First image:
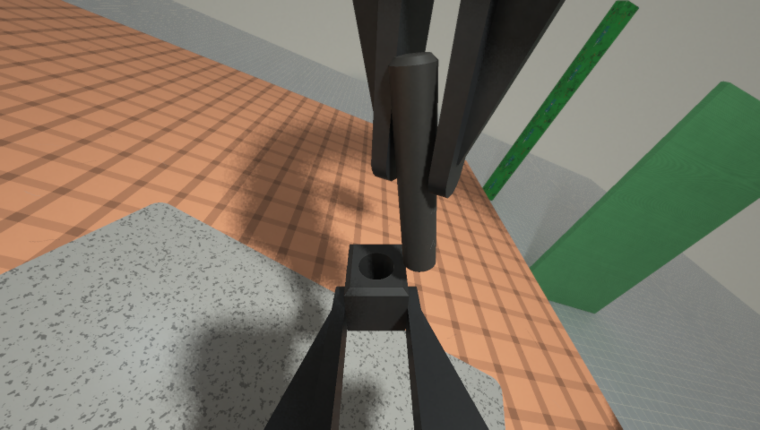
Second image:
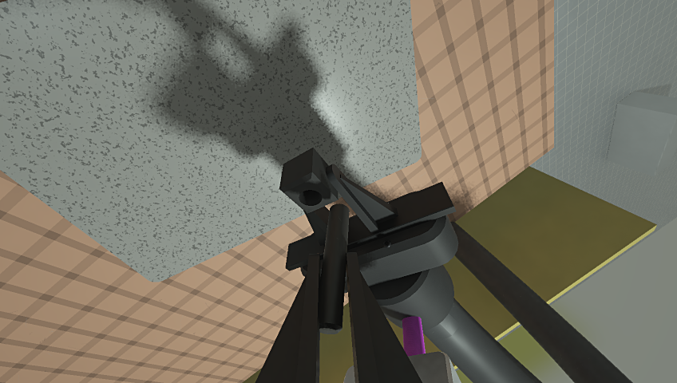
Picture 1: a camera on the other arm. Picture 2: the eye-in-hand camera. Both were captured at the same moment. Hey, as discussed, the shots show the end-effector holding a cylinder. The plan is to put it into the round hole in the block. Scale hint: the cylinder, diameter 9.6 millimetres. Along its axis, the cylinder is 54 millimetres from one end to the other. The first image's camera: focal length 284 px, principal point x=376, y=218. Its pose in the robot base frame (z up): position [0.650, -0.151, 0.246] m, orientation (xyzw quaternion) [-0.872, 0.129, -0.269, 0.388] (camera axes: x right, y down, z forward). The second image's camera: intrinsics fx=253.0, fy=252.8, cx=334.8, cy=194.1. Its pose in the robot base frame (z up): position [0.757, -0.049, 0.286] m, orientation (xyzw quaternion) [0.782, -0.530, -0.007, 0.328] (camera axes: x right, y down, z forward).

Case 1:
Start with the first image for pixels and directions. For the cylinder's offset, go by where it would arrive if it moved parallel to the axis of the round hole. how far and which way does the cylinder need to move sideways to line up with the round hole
13 mm left
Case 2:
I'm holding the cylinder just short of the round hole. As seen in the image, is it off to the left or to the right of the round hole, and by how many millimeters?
To the right, 13 mm
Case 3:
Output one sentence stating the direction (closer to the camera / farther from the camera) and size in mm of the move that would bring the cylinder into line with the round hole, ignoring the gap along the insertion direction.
Move it 5 mm farther from the camera.
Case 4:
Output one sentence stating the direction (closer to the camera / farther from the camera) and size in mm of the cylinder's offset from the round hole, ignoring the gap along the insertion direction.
The cylinder is 5 mm closer to the camera.
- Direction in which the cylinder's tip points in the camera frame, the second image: [0.09, -0.73, 0.68]
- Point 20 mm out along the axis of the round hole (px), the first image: x=376, y=218
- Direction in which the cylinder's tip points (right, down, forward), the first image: [0.11, 0.82, 0.56]
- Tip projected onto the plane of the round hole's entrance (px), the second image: x=338, y=195
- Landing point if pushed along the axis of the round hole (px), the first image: x=417, y=281
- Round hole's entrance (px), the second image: x=310, y=198
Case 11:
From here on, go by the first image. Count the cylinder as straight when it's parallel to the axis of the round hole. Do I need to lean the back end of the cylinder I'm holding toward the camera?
Yes.
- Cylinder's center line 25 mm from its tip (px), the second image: x=335, y=254
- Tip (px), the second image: x=339, y=208
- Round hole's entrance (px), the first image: x=376, y=265
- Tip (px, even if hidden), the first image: x=419, y=263
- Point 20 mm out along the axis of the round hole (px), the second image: x=309, y=230
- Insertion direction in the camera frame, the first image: [0.00, 0.79, 0.61]
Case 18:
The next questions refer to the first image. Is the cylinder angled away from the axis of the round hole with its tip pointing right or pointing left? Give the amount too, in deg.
6.6° right
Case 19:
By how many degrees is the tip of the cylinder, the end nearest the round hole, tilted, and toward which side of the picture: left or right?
6.6° to the right
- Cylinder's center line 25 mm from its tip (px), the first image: x=417, y=189
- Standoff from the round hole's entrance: 8 mm
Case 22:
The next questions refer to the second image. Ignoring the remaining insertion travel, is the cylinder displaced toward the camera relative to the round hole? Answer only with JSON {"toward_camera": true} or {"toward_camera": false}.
{"toward_camera": true}
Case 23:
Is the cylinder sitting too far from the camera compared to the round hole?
No
